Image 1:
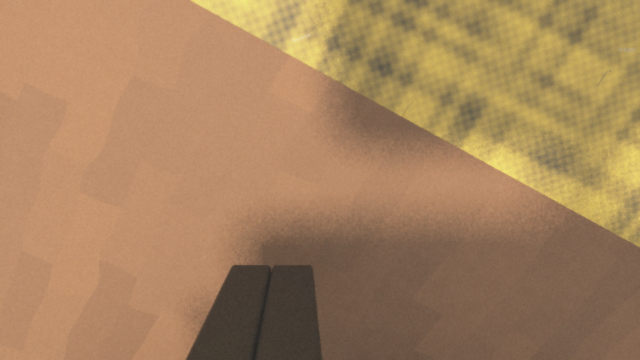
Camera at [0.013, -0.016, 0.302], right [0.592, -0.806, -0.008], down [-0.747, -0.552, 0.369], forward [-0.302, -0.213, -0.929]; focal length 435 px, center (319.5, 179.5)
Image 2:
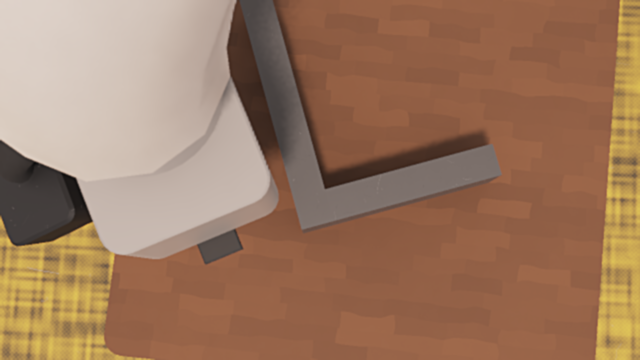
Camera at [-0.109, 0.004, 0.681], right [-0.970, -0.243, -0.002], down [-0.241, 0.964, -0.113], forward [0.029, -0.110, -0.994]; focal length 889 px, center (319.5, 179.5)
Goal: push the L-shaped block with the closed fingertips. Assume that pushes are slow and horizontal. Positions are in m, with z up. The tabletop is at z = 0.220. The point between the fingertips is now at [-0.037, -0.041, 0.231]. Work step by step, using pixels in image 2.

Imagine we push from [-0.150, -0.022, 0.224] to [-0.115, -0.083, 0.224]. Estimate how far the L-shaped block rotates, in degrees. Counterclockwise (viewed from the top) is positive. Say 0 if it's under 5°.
Center of mass: [337, 143]
Path: [409, 252] to [372, 121]
Looking along the push, its line passes 0.021 m right of the center of mass.
Pushing on the right turns it counterclockwise.
Answer: 24
